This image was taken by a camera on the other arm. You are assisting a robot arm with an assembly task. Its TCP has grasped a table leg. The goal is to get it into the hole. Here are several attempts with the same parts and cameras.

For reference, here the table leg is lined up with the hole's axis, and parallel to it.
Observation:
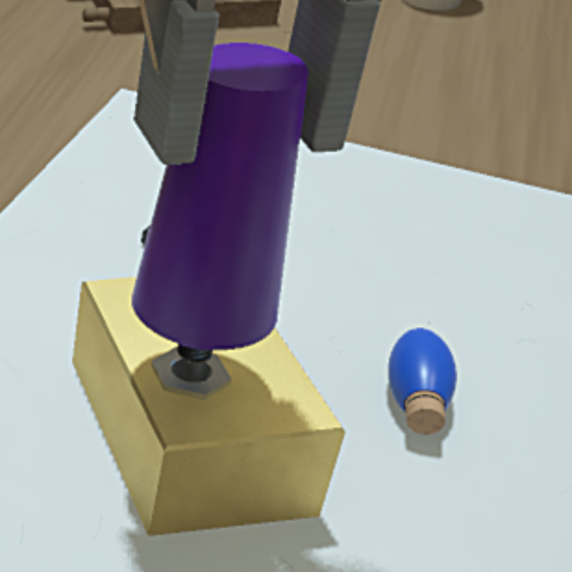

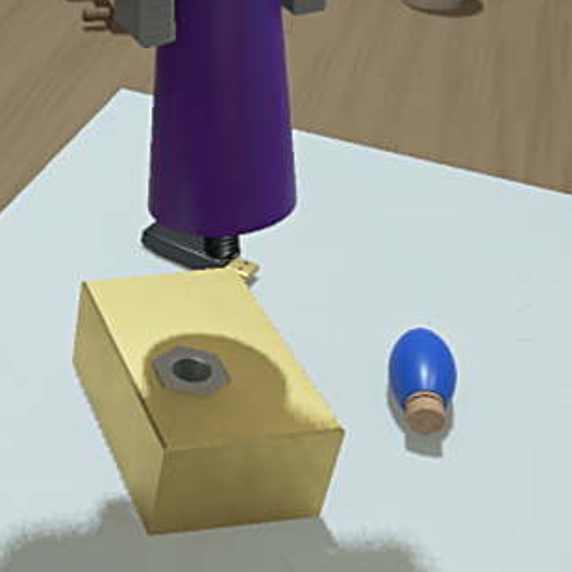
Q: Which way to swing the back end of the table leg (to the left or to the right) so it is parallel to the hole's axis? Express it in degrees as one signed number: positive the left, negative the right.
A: -10
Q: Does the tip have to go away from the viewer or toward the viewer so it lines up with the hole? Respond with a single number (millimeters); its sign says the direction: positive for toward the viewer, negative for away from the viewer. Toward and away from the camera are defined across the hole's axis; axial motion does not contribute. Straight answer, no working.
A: 12.3
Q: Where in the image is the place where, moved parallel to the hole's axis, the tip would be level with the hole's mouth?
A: (204, 339)

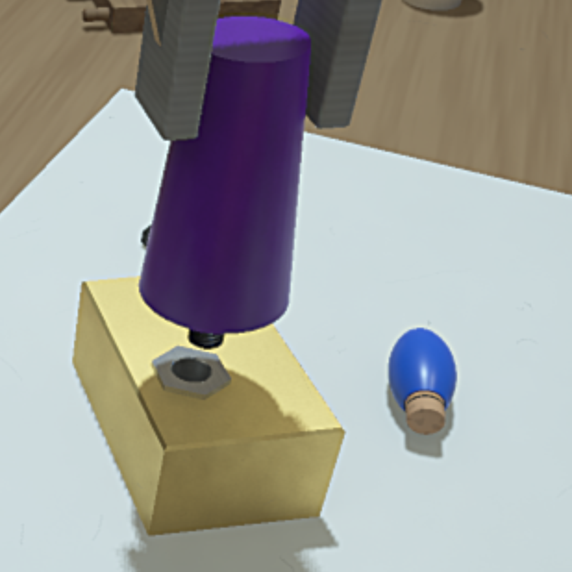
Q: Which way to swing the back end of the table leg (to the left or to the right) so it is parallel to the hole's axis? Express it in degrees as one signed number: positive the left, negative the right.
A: -2
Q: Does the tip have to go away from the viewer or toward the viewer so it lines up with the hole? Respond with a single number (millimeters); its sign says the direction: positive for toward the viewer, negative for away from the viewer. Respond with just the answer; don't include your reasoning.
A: -3.1
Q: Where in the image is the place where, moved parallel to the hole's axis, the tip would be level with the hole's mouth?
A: (197, 379)

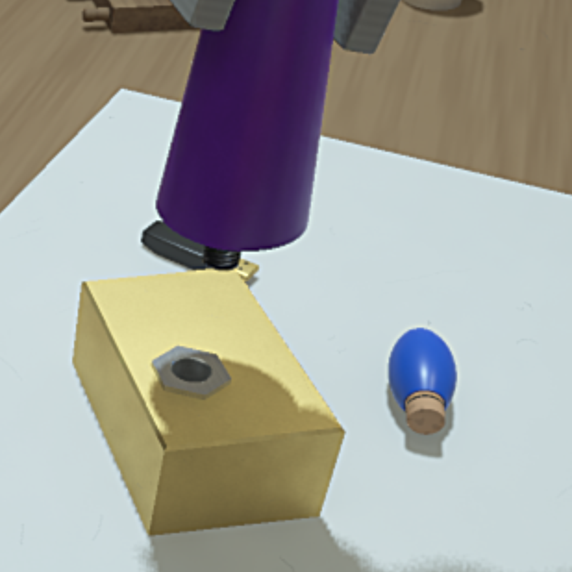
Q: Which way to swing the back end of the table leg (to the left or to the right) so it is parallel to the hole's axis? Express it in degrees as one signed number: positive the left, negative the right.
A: 0
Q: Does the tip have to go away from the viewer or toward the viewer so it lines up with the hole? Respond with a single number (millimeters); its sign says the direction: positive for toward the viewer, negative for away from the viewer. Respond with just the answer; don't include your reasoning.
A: 4.7
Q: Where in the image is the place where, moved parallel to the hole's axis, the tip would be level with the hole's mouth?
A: (201, 358)

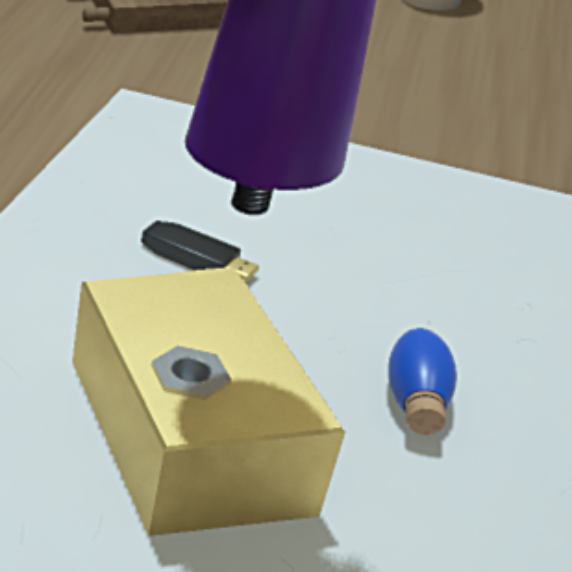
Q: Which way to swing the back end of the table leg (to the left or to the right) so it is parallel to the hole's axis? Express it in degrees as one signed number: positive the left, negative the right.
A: 2
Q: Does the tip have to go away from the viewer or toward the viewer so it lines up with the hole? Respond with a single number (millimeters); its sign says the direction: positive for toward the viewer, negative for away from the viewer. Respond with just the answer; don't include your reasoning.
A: 3.5
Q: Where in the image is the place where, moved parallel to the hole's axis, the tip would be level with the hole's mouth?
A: (216, 364)

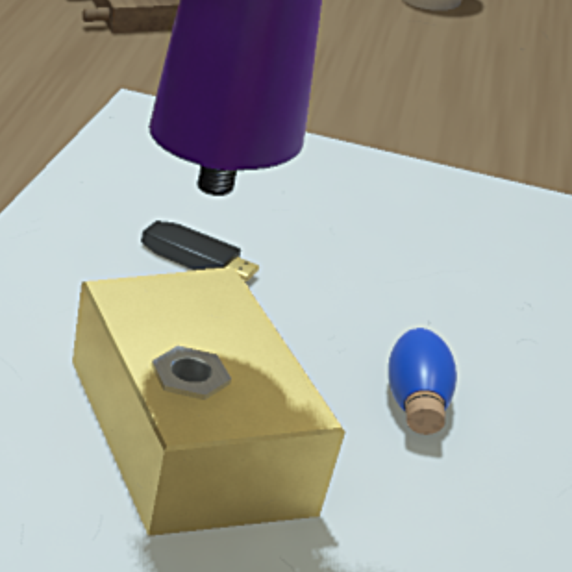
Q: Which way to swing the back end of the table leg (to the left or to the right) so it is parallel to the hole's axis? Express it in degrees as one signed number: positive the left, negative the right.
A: 0
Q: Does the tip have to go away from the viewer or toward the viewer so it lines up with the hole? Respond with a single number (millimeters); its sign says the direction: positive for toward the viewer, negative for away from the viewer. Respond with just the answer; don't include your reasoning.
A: 10.1
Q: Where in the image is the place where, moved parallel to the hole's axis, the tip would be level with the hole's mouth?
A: (186, 341)
